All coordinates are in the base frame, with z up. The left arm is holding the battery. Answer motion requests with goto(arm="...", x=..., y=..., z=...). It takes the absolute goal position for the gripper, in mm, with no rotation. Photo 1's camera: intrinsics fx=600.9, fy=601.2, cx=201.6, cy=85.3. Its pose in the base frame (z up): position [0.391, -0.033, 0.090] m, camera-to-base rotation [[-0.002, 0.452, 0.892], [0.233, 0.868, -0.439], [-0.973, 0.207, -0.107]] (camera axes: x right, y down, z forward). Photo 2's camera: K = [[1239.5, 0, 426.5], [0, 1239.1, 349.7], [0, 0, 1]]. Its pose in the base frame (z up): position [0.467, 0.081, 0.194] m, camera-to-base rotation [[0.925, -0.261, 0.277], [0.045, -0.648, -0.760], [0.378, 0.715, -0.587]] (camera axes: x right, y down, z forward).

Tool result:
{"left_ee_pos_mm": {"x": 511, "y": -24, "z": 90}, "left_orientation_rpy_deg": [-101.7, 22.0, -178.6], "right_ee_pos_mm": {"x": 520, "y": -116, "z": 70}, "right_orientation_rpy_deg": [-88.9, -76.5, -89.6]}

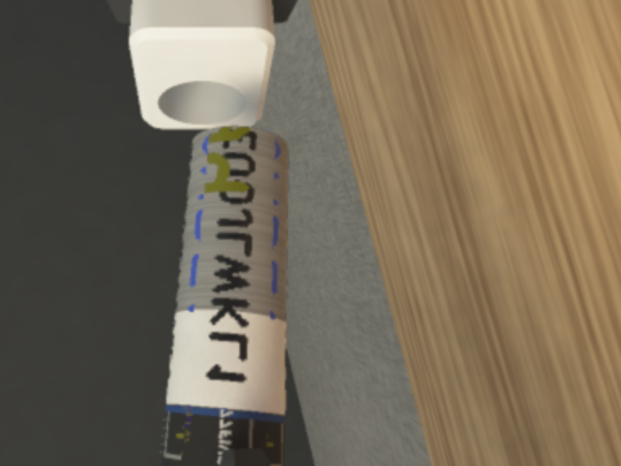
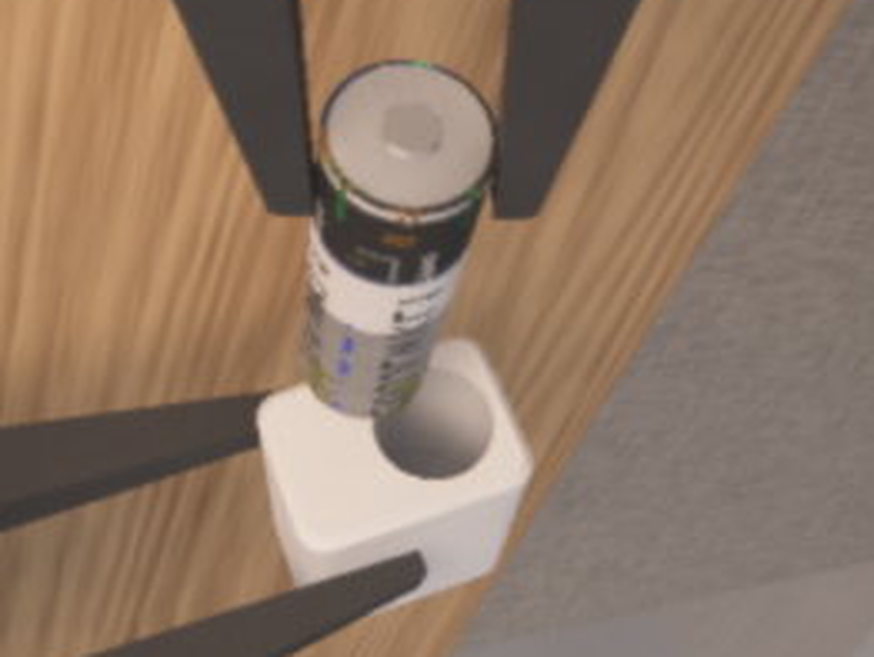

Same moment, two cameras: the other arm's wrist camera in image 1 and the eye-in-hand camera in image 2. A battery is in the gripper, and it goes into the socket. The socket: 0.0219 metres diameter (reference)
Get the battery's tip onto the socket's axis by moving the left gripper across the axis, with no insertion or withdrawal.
goto(arm="left", x=521, y=-25, z=98)
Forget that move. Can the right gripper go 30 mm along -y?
goto(arm="right", x=520, y=-146, z=70)
